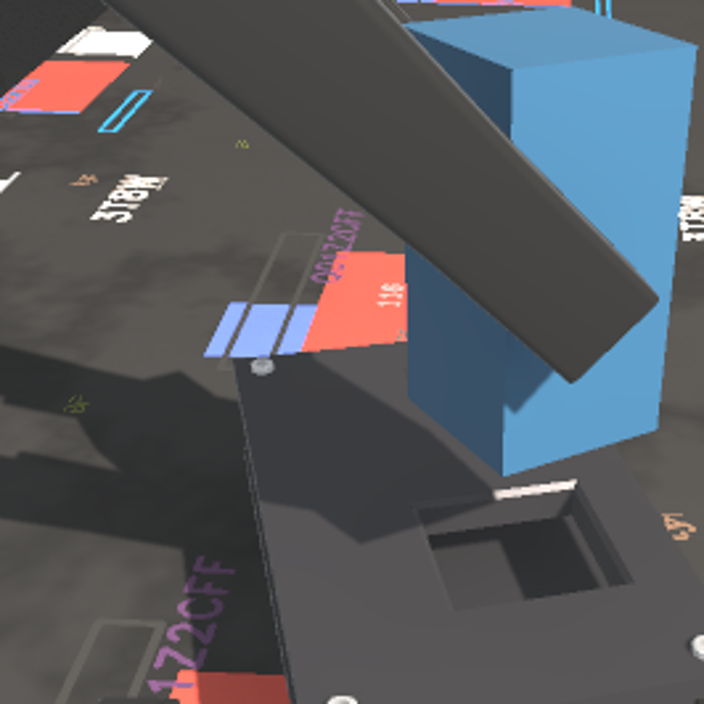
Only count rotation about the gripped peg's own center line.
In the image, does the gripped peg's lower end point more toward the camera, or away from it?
Away
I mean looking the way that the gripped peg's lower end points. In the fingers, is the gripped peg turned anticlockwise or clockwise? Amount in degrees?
Anticlockwise, 17°
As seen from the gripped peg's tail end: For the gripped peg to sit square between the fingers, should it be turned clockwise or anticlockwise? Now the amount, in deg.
Clockwise, 17°
